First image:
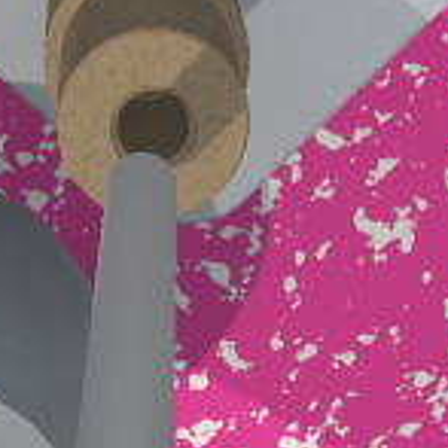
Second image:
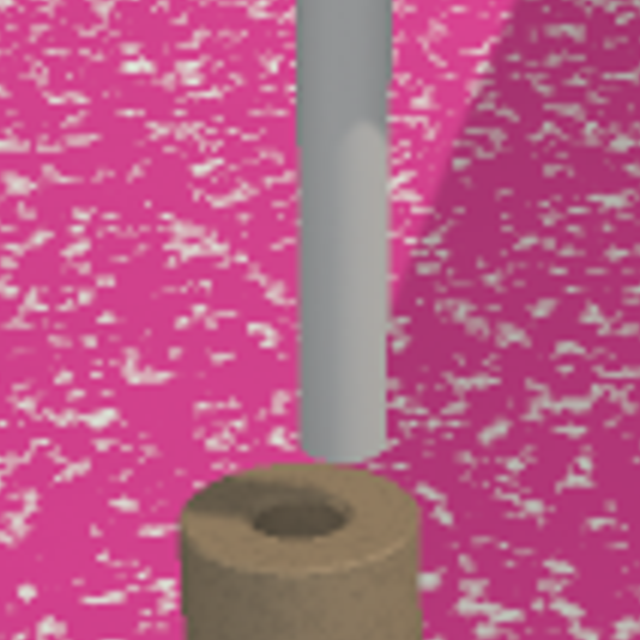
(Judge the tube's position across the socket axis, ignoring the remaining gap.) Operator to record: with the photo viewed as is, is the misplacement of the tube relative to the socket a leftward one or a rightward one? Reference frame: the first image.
Leftward
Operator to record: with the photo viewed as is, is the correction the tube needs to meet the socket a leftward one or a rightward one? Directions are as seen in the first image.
Rightward
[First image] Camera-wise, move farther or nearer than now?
Nearer
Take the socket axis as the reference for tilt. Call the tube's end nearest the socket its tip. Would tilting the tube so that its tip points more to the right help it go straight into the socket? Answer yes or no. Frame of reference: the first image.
no
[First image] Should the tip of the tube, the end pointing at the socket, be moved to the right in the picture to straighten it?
No
